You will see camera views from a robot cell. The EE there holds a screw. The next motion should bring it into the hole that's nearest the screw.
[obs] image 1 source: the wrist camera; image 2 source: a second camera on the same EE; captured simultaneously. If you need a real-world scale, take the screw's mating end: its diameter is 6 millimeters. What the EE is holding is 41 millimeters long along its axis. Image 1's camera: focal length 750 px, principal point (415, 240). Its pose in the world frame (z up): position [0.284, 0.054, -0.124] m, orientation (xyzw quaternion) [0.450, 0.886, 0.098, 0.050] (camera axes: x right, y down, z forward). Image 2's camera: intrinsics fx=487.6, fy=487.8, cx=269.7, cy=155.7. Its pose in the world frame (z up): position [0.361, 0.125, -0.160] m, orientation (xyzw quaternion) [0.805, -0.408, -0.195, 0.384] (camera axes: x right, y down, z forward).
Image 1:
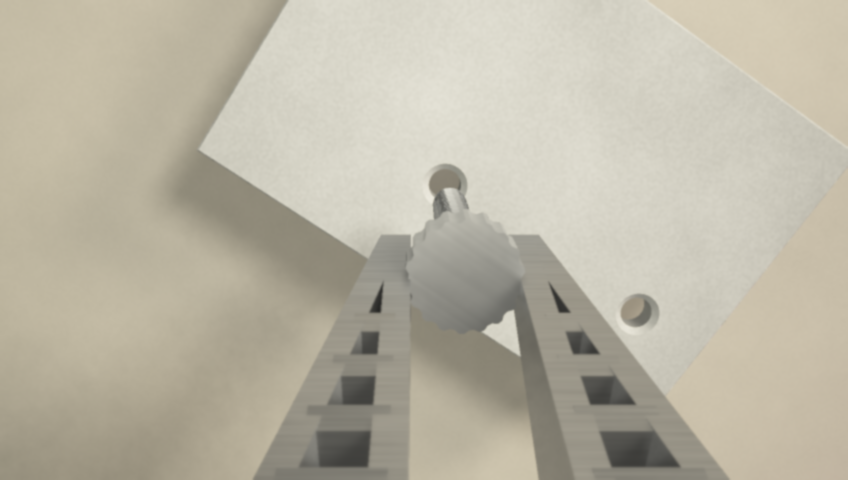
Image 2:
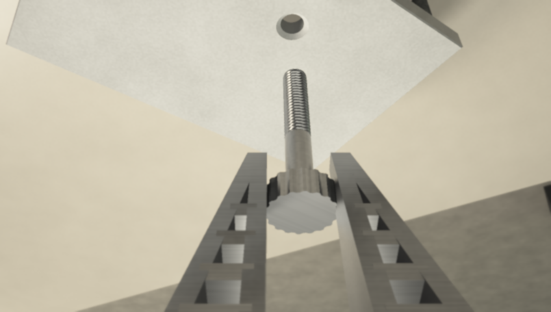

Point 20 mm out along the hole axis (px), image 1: (449, 203)
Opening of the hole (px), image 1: (445, 186)
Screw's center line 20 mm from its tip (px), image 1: (455, 233)
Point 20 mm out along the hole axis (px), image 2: (294, 75)
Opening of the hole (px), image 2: (292, 26)
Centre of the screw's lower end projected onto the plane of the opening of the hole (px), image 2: (292, 26)
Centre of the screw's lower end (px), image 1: (449, 204)
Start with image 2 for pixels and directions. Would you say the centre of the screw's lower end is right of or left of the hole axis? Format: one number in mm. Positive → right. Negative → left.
0.0
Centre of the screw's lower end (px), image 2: (294, 77)
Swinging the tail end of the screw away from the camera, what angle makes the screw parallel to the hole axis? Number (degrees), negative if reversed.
3
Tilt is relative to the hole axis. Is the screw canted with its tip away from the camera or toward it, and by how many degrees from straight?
Tip away from the camera, 3°
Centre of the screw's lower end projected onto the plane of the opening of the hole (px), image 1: (445, 186)
